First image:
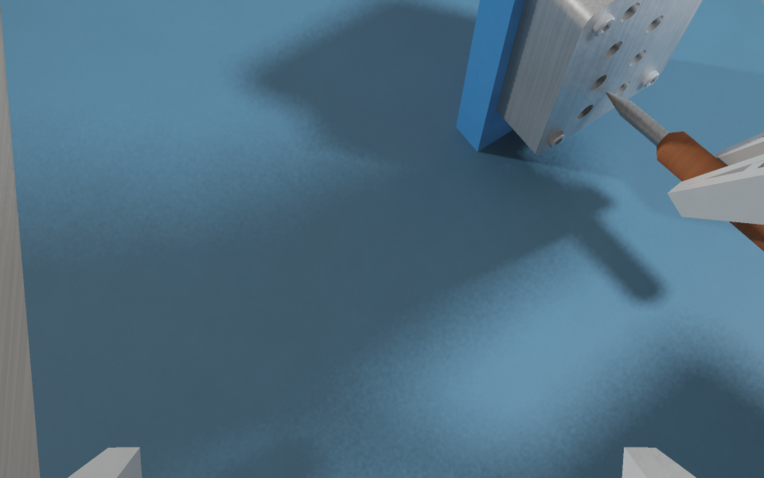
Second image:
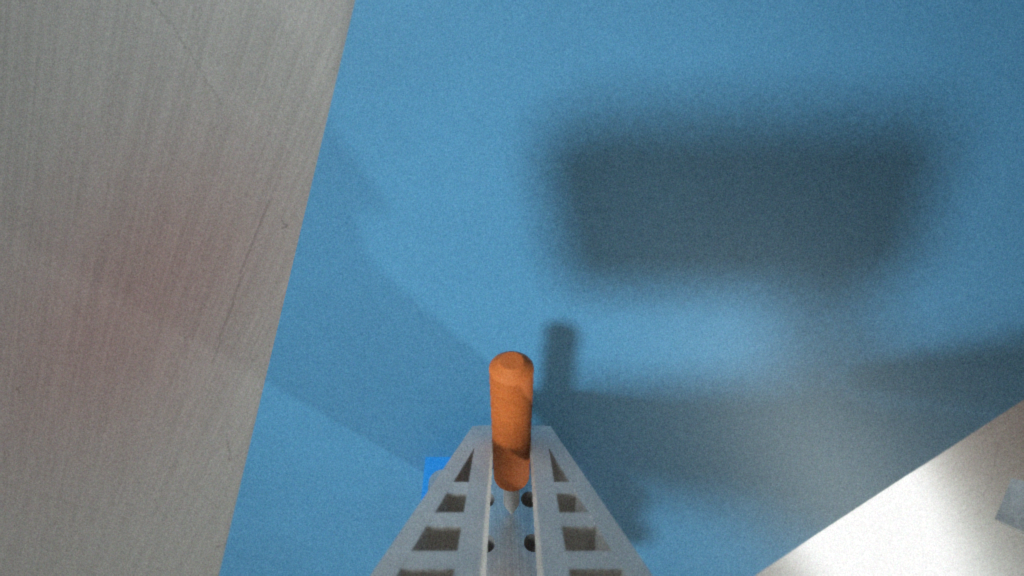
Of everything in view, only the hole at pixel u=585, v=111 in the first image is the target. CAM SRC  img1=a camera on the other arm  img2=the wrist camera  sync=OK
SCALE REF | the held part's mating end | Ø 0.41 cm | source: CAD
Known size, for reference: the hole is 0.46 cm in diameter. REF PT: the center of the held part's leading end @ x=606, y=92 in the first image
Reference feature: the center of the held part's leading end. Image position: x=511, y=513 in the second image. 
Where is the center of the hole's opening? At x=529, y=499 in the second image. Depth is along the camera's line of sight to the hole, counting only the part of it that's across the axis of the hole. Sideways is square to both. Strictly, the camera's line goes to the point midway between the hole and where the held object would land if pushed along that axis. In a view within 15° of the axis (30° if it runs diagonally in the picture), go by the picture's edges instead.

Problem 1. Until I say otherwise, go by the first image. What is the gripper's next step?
Tilt the held part's back end 6 deg left, pivoting on its tip. Move the held part 6.5 mm left and 0.6 mm away from the camera. Then push it straight in.
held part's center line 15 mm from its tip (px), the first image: x=655, y=133
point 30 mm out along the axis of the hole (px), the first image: x=673, y=205
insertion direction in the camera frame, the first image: [-0.57, -0.75, 0.32]
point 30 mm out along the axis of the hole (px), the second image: x=541, y=428
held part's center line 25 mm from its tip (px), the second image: x=511, y=462
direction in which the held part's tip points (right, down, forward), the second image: [0.00, 0.76, 0.65]
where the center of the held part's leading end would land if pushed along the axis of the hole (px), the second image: x=511, y=513
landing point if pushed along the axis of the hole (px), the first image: x=606, y=91
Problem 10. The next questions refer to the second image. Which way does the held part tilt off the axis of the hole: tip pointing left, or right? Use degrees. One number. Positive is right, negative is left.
3
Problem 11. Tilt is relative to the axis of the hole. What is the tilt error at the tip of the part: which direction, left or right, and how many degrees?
Right, 3°
